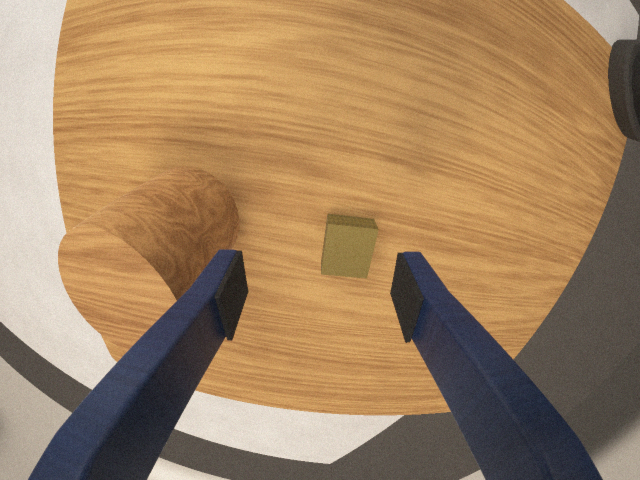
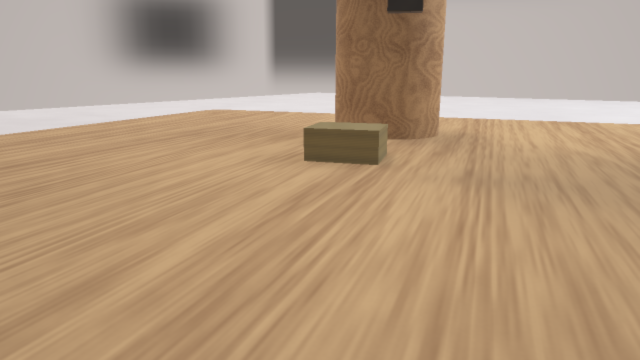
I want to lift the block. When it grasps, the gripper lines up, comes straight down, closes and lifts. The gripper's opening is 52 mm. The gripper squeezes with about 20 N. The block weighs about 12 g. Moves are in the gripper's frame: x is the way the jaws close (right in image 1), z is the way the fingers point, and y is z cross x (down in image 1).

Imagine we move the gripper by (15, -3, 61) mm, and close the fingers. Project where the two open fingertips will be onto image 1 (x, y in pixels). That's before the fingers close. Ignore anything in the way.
(299, 203) and (394, 205)

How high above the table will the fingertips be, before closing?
7 mm

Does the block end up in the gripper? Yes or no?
No
